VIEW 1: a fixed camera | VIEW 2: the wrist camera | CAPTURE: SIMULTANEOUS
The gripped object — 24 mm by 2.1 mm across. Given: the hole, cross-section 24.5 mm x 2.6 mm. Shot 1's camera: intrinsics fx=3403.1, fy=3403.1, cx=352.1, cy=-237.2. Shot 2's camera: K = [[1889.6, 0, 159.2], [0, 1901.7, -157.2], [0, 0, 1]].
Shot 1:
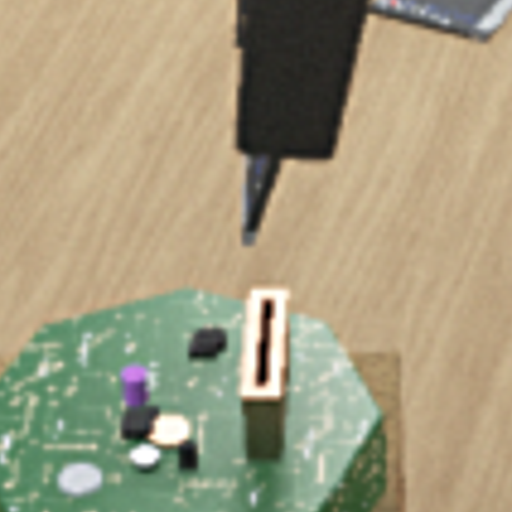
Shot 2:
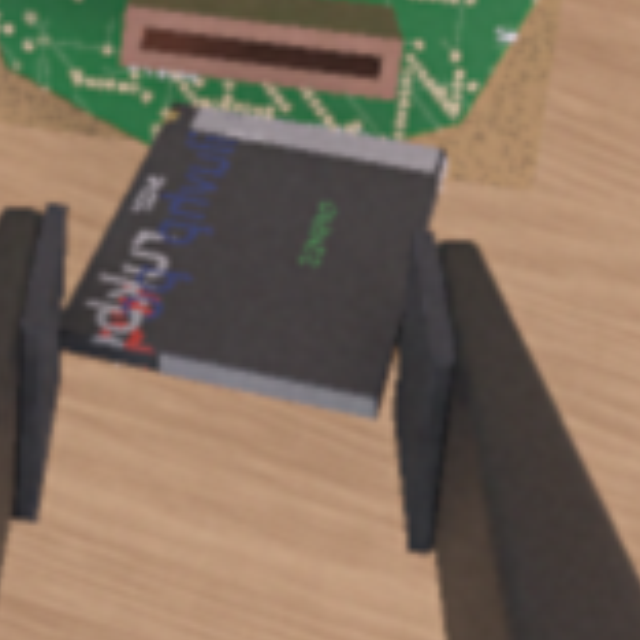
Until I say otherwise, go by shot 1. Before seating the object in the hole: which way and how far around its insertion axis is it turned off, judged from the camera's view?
counterclockwise 3.0°
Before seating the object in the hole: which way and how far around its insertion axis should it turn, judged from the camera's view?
clockwise 3.0°
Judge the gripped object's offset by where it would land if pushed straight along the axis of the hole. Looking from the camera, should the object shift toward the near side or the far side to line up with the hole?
Near side
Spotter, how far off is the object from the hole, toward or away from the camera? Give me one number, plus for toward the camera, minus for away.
-3.7 mm
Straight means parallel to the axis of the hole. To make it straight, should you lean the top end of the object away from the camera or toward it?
away
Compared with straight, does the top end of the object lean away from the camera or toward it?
toward
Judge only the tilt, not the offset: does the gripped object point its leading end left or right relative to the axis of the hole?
Left
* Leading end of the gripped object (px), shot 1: [248, 190]
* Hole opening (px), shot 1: [264, 342]
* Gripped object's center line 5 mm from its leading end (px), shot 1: [255, 170]
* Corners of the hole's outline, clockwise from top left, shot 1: [260, 297], [275, 296], [268, 389], [253, 389]
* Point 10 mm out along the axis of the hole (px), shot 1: [261, 294]
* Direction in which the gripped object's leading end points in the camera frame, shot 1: [-0.24, 0.72, 0.65]
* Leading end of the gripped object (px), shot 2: [308, 134]
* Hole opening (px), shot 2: [261, 53]
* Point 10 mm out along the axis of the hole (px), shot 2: [262, 82]
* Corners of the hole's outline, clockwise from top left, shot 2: [142, 26], [383, 56], [379, 80], [139, 50]
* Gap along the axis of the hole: 28.6 mm
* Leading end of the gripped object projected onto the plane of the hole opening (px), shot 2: [298, 44]
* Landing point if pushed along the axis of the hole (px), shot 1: [257, 328]
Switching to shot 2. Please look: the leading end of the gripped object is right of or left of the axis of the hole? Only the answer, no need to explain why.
Right
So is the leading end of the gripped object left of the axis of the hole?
No
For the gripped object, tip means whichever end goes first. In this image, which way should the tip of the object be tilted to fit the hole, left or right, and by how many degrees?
Left, 15.1 degrees
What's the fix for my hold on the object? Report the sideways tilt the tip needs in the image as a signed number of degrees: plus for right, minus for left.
-15.1°
